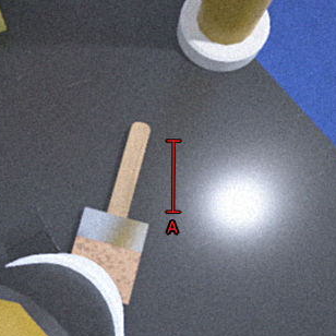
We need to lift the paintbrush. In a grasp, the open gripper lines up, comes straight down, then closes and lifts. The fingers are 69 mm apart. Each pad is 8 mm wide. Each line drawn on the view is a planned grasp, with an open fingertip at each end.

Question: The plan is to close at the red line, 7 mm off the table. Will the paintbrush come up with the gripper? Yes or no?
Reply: No
